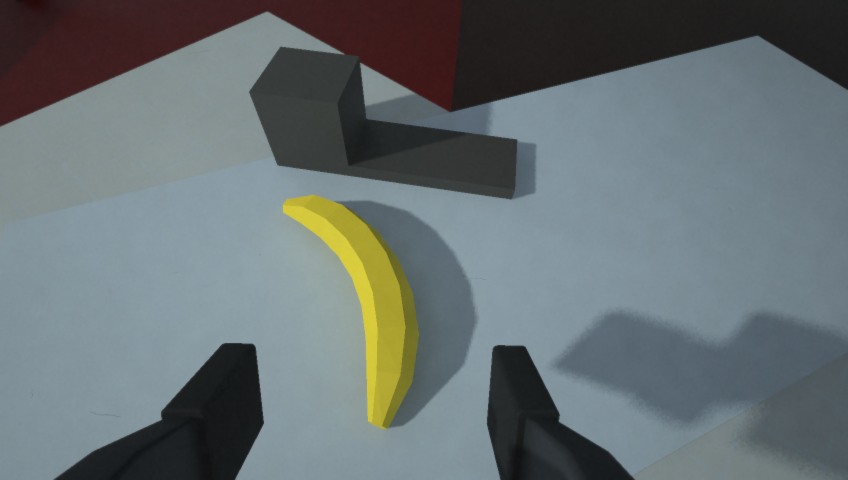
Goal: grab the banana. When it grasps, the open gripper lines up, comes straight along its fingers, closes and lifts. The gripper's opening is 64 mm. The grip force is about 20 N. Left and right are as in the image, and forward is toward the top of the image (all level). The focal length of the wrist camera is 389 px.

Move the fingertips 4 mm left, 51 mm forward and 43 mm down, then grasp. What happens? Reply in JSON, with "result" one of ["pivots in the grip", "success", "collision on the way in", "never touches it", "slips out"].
{"result": "never touches it"}
